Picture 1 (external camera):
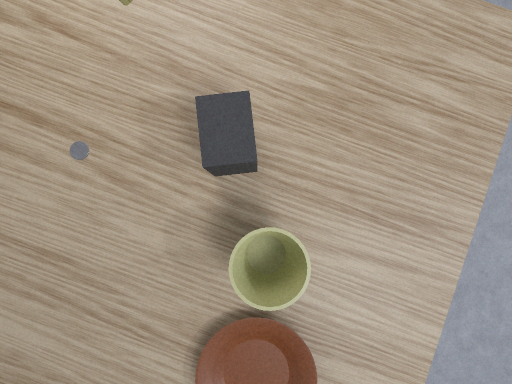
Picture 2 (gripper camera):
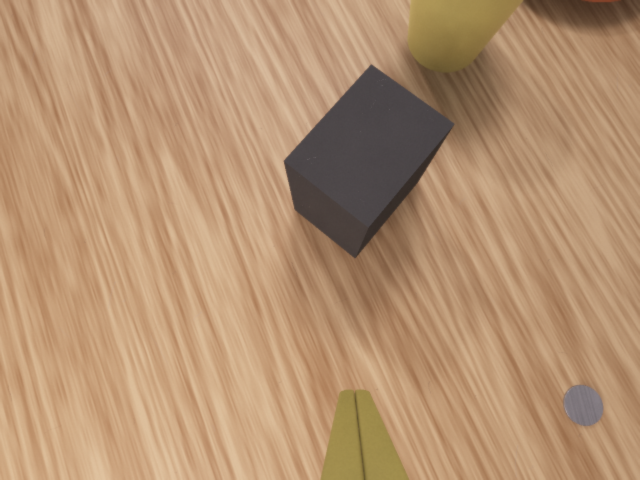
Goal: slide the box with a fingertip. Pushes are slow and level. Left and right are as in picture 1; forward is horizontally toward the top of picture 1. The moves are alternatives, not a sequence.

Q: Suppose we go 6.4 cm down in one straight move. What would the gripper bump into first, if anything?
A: Nothing

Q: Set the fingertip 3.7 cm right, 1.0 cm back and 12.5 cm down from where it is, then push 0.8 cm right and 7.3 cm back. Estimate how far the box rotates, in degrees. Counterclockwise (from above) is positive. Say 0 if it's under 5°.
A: 25

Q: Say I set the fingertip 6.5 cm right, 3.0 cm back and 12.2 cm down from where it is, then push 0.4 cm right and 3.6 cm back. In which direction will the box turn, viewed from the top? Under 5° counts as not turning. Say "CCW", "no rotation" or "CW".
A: no rotation
